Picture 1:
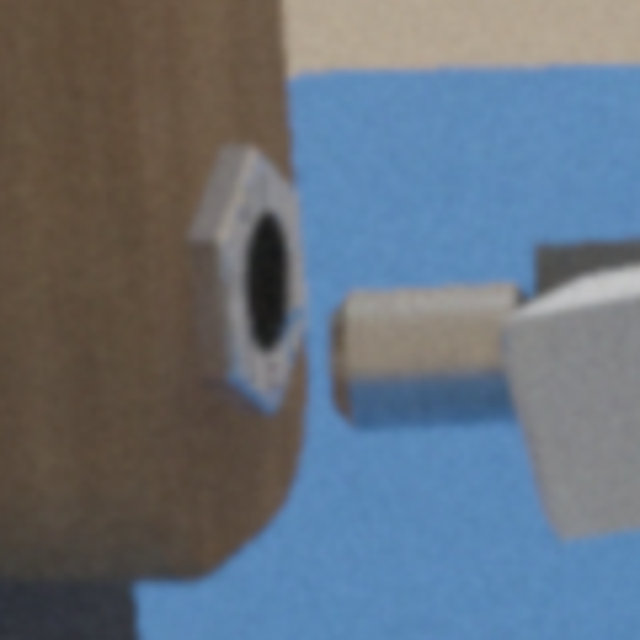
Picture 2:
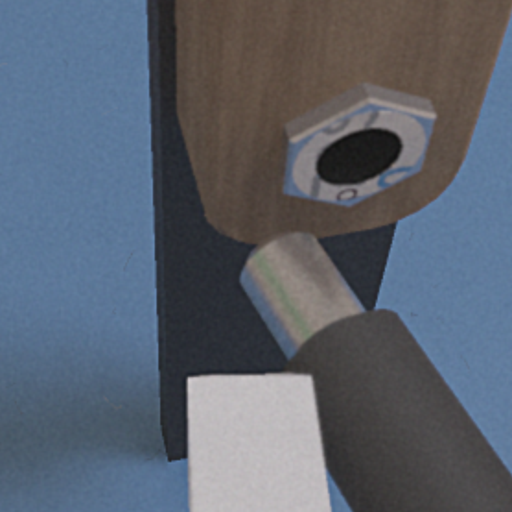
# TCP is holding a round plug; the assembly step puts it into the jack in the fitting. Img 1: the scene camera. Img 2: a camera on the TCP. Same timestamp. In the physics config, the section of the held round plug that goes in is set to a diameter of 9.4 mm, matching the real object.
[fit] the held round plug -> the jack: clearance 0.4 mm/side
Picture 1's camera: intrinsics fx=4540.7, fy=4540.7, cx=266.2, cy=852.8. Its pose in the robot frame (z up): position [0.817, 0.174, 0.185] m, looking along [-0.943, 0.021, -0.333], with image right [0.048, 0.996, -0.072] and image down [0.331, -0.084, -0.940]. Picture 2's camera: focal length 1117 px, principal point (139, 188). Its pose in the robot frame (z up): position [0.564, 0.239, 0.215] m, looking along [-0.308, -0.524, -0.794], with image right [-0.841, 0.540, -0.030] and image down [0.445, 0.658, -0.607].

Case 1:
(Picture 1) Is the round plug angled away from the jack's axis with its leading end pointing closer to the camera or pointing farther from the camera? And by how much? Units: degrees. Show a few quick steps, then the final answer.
If it were straight, the round plug would be seen about 71° from end-on
It's seen about 85° from end-on
Its rear end leans 85 - 71 = 14° farther from the camera, so its leading end points closer to the camera
Final answer: closer, 14 deg

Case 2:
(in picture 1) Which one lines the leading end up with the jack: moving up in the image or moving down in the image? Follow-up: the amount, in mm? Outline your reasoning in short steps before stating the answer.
Leading end at (332, 363), jack at (267, 282)
Gap along the axis ≈ 8.7 mm
Pushed straight in, it lands at (212, 362)
Its miss has a component of 80.4 px down in the image
Scale that way ≈ 14.55 px/mm
Offset = 80.4 / 14.55 = 5.5 mm
Final answer: up, 5.5 mm

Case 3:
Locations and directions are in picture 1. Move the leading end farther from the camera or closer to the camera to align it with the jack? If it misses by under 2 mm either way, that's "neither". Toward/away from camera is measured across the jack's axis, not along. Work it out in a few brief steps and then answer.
Picture 1: leading end at (332, 363), jack at (267, 282)
Picture 2: leading end at (272, 252), jack at (359, 157)
Let g be the gap along the axis, d the offset away from picture 1's camera, and s the offset downward in picture 1
s ≈ 5.5 mm
In picture 1 it looks 4.4 mm out along the axis: 0.94 g + 0.33 d = 4.4
In picture 2 it looks -12.4 mm across the axis (right is positive): 0.83 d - 0.56 s = -12.4
Solving: g = 8.6 mm, d = -11.2 mm
Final answer: farther

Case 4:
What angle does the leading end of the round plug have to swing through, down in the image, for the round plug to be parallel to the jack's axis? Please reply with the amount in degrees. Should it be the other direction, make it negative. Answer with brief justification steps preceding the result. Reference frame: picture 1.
Leading end at (332, 363)
10 mm back along its center line: (480, 355)
If it were straight, that would be at (474, 364)
The difference has a component of 9.5 px up in the image
At about 15.01 px/mm, that's 9.5 / 15.01 = 0.6 mm
Its rear end leans asin(0.6 / 10) = 3° that way, so its leading end points down in the image
Final answer: -3
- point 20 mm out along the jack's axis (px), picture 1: (541, 283)
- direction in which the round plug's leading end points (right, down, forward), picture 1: [-0.99, 0.04, 0.11]
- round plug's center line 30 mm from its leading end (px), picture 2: (428, 490)
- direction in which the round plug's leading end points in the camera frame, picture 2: [-0.42, -0.71, 0.57]
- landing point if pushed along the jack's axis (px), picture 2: (252, 190)

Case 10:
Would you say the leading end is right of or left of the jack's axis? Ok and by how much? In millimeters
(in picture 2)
left, 12.5 mm

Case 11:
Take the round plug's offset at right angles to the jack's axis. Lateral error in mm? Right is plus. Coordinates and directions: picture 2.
-12.5 mm
